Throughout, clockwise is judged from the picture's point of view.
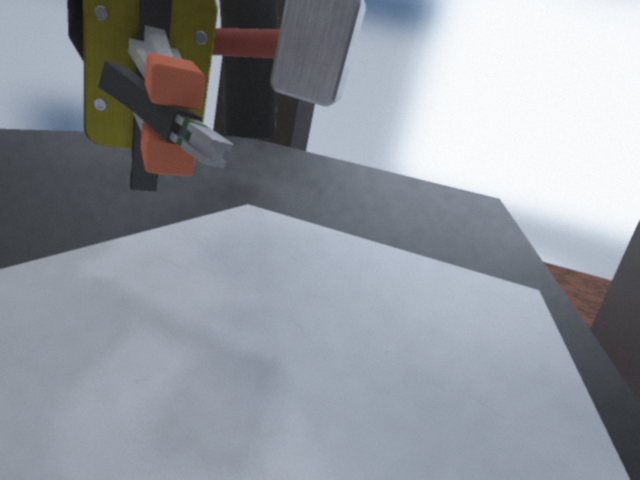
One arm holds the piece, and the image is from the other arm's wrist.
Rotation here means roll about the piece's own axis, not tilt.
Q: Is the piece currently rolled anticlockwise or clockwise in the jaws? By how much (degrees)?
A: clockwise, 13 degrees
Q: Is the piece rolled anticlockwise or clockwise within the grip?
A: clockwise
